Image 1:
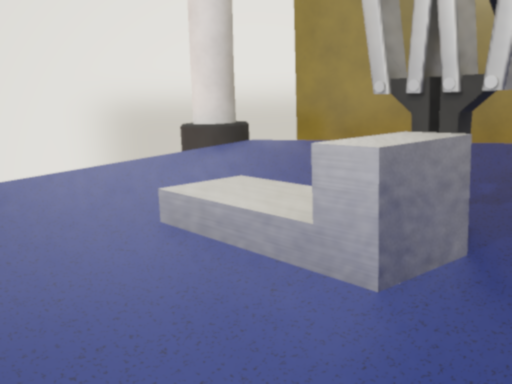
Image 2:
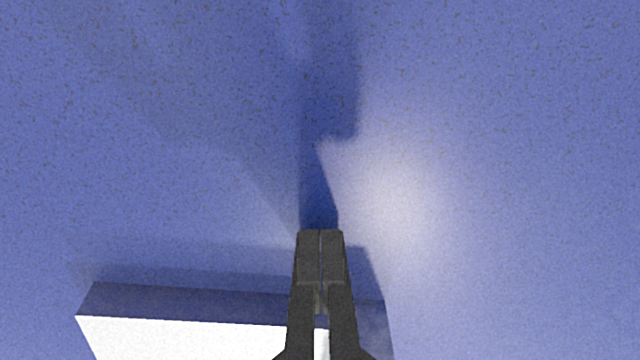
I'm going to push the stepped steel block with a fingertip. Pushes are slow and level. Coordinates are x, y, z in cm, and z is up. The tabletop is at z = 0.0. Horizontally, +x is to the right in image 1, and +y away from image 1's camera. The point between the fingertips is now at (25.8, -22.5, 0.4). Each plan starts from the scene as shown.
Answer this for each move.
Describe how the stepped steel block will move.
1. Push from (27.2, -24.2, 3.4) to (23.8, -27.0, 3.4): It slides, and turns clockwise by about 10° (seen from above).
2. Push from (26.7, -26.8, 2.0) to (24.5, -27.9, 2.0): It slides, and turns clockwise by about 10° (seen from above).
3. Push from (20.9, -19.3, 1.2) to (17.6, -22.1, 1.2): It slides, and turns counterclockwise by about 25° (seen from above).
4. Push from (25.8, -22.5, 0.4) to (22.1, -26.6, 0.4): It slides, and turns clockwise by about 20° (seen from above).
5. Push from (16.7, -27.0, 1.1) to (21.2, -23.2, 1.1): It slides, and turns clockwise by about 25° (seen from above).
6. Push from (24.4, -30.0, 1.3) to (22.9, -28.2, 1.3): It slides along with almost no turn.
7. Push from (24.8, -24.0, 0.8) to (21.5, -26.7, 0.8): It slides, and turns clockwise by about 25° (seen from above).
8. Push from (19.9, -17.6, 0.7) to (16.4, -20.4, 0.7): It slides, and turns counterclockwise by about 20° (seen from above).
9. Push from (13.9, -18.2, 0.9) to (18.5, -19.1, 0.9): It slides, and turns clockwise by about 15° (seen from above).
